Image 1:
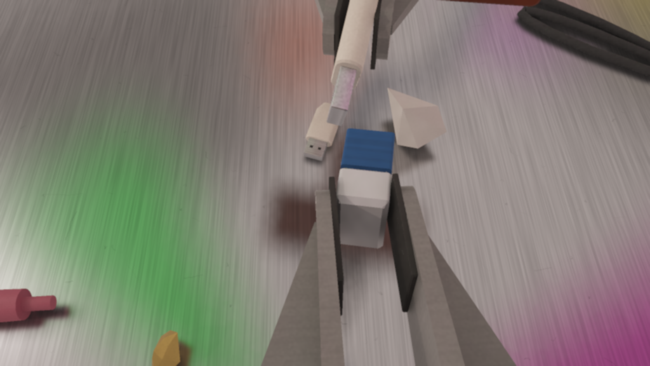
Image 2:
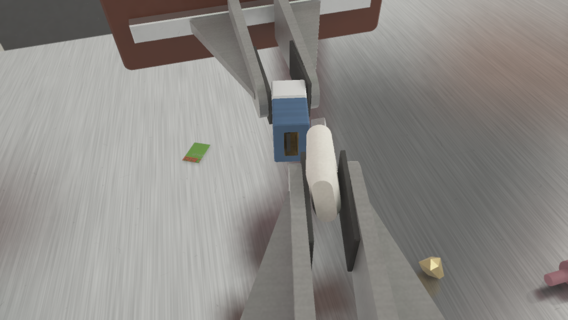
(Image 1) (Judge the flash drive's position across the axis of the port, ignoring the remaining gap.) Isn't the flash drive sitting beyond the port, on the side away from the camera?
No
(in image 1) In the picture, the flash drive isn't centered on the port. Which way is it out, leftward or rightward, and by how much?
Leftward, 10.3 mm
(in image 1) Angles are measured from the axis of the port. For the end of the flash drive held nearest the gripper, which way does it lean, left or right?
right
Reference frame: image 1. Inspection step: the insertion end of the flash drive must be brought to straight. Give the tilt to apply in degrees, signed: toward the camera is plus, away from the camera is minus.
25°
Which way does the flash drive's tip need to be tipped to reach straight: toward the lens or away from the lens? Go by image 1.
Toward the lens, by 25°.
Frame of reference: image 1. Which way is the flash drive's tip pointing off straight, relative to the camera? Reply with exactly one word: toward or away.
away
